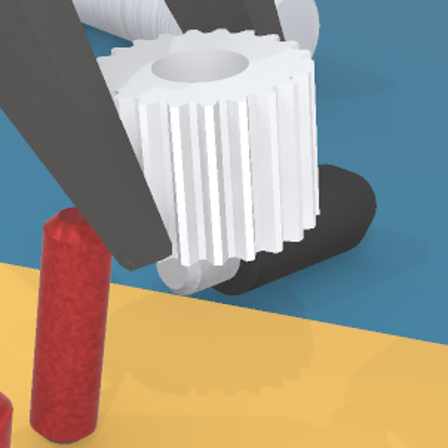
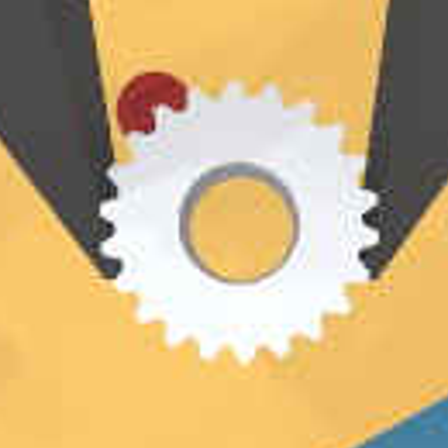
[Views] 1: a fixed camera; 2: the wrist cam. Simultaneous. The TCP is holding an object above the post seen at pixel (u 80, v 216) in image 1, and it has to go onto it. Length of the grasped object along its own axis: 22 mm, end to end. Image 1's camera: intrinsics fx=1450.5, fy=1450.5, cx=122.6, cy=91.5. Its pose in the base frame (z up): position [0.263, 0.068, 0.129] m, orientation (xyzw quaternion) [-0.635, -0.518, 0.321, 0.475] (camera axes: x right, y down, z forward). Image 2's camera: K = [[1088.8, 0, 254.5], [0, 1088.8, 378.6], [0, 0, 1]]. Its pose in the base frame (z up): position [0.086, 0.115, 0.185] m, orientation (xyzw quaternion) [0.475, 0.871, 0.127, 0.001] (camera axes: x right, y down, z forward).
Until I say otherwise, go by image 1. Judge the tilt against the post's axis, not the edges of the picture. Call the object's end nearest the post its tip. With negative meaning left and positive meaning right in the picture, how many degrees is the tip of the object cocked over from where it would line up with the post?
9°
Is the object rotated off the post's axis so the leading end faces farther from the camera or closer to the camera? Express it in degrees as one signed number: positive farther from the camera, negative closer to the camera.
1
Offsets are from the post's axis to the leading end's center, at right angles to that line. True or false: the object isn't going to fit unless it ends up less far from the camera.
False
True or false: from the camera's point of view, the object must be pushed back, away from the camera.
True
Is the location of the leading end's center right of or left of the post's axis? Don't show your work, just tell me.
Right
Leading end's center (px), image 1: (209, 214)
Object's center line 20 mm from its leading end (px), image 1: (201, 82)
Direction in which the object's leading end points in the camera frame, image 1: [0.08, 0.93, 0.35]
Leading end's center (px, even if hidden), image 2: (241, 229)
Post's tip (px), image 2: (156, 111)
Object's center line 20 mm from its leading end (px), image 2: (239, 224)
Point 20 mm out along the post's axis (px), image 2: (162, 109)
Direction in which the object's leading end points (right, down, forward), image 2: [0.00, -0.11, 0.99]
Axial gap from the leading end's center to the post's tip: 2.7 mm
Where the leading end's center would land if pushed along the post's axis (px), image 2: (239, 227)
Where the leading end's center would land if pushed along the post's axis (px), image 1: (207, 231)
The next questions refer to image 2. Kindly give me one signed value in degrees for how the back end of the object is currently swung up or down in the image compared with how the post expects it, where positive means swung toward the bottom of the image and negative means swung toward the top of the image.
-7°
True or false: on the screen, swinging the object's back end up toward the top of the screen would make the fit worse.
True
